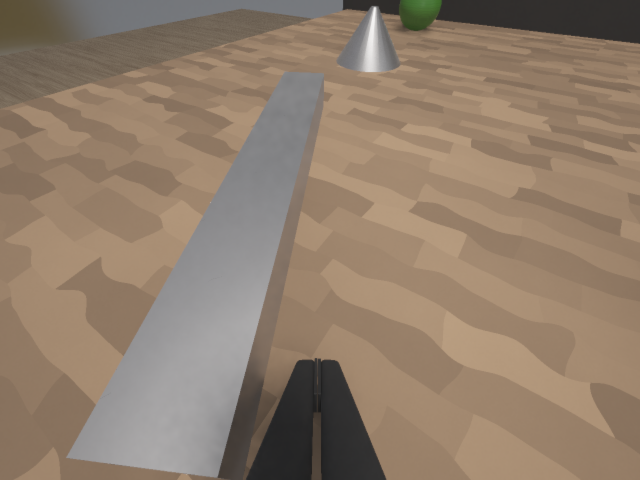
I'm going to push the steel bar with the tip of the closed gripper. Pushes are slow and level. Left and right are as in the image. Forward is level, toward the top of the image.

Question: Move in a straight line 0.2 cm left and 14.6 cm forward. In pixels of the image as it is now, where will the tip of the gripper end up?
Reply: (315, 150)

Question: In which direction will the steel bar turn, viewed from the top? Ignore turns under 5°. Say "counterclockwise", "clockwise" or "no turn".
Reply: no turn
